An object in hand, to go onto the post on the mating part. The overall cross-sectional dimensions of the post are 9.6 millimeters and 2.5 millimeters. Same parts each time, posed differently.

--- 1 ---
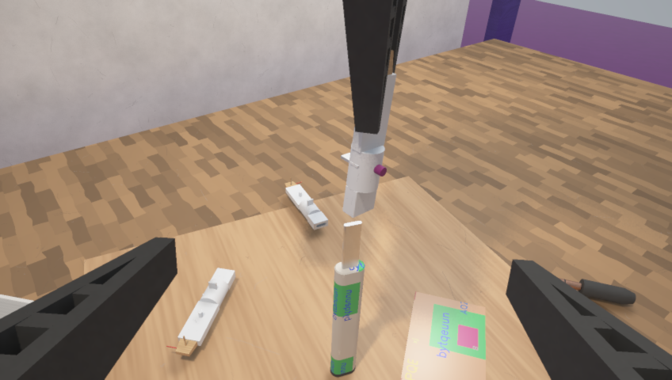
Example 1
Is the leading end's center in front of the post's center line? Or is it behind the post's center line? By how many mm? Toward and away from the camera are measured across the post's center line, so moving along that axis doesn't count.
in front, 4.1 mm
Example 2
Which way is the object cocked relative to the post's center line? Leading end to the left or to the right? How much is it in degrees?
left, 4 degrees
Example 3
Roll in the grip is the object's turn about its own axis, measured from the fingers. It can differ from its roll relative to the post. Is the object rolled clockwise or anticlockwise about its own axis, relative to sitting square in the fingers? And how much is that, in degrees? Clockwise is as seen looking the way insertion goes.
clockwise, 32 degrees
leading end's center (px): [358, 209]

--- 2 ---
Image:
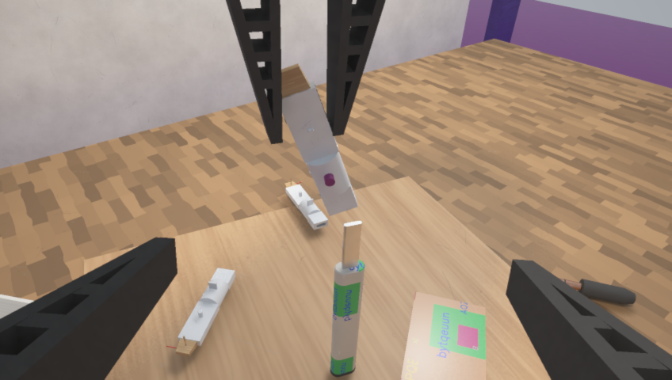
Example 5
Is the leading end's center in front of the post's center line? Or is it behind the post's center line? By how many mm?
in front, 2.8 mm
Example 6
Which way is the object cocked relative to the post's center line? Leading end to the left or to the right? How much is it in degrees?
right, 18 degrees
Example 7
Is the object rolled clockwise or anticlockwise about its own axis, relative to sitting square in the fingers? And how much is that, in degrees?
clockwise, 10 degrees
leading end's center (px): [342, 206]

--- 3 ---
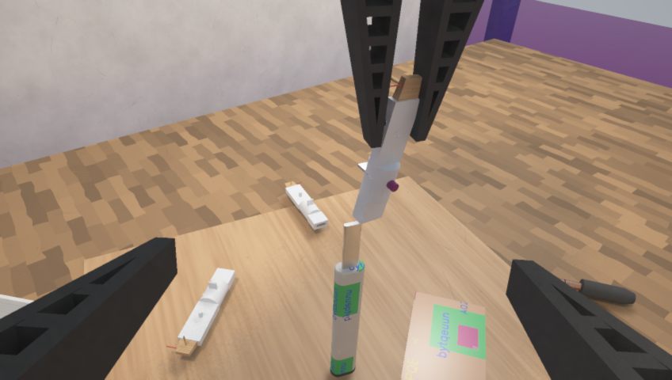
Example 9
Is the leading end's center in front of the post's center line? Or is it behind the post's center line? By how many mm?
behind, 3.0 mm
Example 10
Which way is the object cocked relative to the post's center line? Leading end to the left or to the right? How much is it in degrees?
left, 10 degrees
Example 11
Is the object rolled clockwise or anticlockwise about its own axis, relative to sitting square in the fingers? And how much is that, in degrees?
anticlockwise, 17 degrees
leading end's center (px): [367, 216]

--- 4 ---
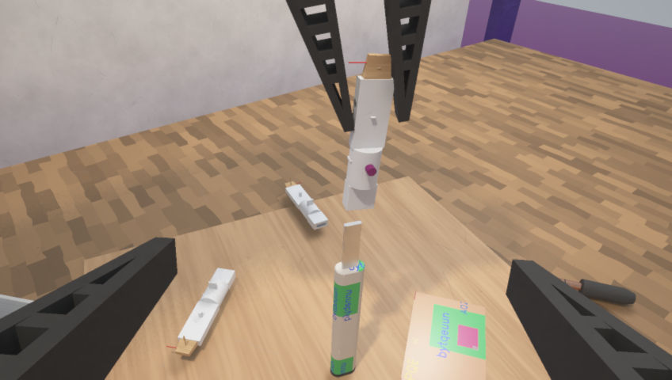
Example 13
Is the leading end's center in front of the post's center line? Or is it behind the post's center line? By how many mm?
behind, 4.2 mm
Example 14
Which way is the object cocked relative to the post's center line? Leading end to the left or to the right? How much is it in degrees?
left, 3 degrees
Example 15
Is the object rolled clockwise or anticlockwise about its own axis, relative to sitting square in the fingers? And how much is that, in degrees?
anticlockwise, 12 degrees
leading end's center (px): [357, 205]

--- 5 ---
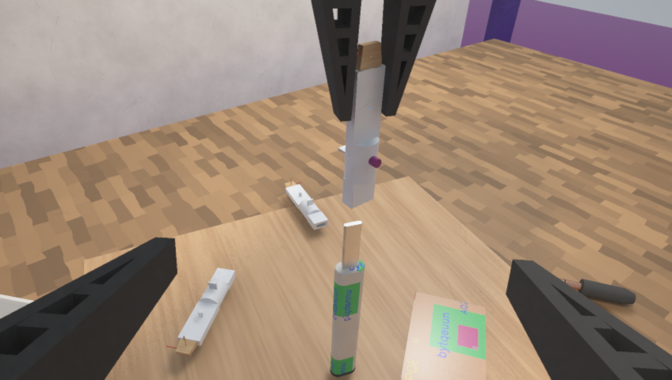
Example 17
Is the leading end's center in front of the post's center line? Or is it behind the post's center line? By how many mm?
behind, 0.6 mm
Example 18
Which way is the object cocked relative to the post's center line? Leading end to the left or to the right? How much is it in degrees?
0 degrees
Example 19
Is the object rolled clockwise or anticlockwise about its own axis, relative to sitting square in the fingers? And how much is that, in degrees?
anticlockwise, 20 degrees
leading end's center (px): [357, 200]

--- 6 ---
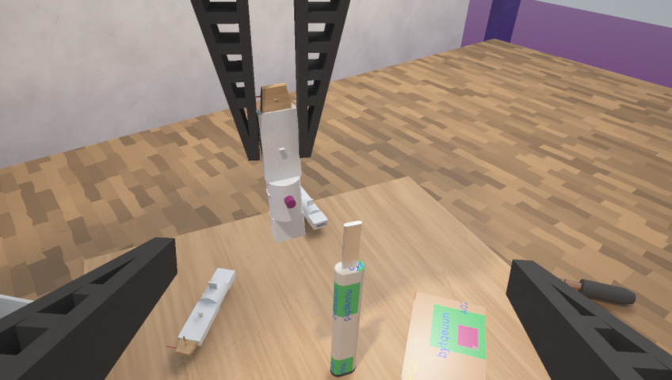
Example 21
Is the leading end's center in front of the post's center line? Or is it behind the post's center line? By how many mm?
in front, 9.6 mm
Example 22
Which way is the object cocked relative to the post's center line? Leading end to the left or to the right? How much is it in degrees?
right, 3 degrees
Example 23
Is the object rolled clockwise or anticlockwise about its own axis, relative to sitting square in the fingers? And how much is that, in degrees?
anticlockwise, 12 degrees
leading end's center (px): [288, 234]

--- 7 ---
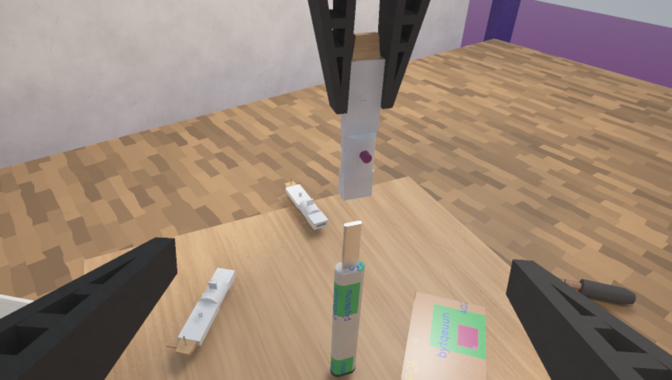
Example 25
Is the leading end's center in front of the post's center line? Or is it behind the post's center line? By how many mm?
0.0 mm
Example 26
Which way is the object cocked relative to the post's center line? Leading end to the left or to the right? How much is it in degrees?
0 degrees
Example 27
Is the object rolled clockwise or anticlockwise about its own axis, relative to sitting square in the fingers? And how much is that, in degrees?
0 degrees
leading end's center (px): [354, 194]

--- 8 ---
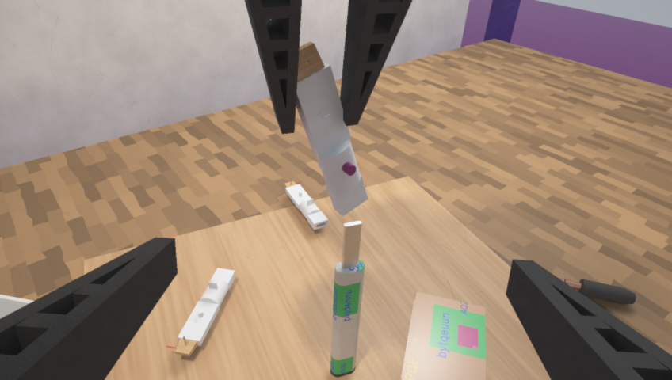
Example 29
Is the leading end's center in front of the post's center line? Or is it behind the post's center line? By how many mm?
in front, 13.1 mm
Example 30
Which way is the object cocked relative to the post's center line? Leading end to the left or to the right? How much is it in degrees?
right, 16 degrees
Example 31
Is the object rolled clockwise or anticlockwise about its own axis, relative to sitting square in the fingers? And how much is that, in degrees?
anticlockwise, 14 degrees
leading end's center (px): [351, 204]
